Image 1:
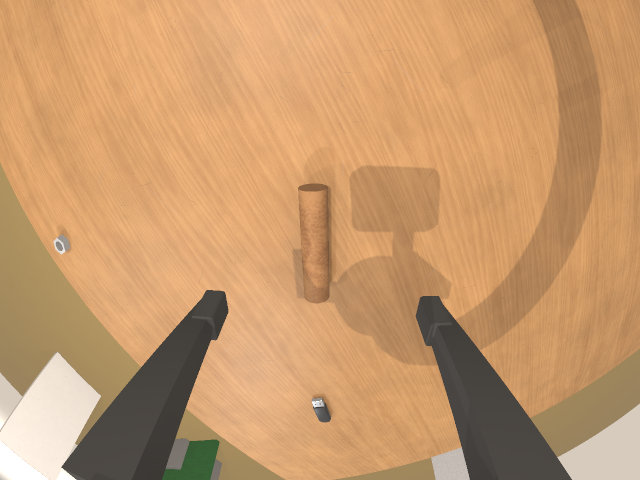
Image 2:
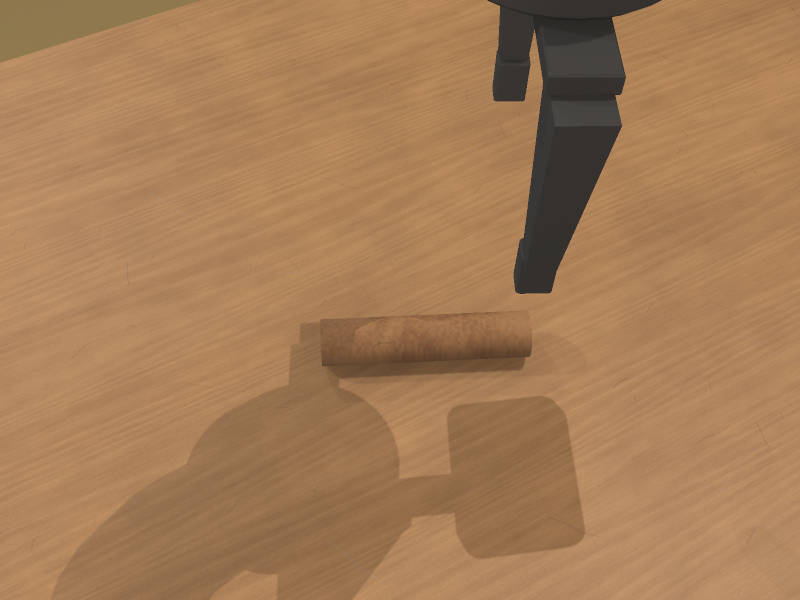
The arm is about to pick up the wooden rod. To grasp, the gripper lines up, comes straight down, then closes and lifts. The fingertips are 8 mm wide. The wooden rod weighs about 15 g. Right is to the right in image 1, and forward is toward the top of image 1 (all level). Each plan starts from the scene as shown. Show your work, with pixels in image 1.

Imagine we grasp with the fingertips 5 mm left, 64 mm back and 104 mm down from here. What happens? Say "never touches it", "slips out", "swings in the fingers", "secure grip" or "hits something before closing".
Open fingertips: [270, 286] and [365, 289]
Their height above the table: 8 mm
Way in: clear.
The fingers overlap it by 11 mm from their tips.
Width at the pads: 19 mm
Once gripped, the pads press on it head-on.
Weight: about 15 g
Center of mass: [315, 246], 37 mm horizontally from the middle of where it's gripped
The pads can hold that.
Answer: secure grip

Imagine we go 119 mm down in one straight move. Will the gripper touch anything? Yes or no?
Path of the gripper's tip: [322, 306] to [325, 203]
Height above the table: 112 mm to -7 mm
After 113 mm, a finger hits the table at [388, 201].
Answer: Yes

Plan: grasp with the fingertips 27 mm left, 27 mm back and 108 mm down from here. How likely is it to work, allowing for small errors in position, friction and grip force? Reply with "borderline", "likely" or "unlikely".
Open fingertips: [238, 241] and [338, 244]
Their height above the table: 5 mm
Way in: clear.
The fingers overlap it by 15 mm from their tips.
Width at the pads: 19 mm
Once gripped, the pads press on it head-on.
Weight: about 15 g
Center of mass: [315, 246], 0 mm horizontally from the middle of where it's gripped
The pads can hold that.
Answer: likely

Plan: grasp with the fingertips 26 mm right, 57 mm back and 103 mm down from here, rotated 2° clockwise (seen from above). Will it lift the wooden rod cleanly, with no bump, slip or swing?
Open fingertips: [309, 279] and [405, 283]
Their height above the table: 9 mm
Way in: a finger hits the wooden rod at [308, 280].
Answer: No.
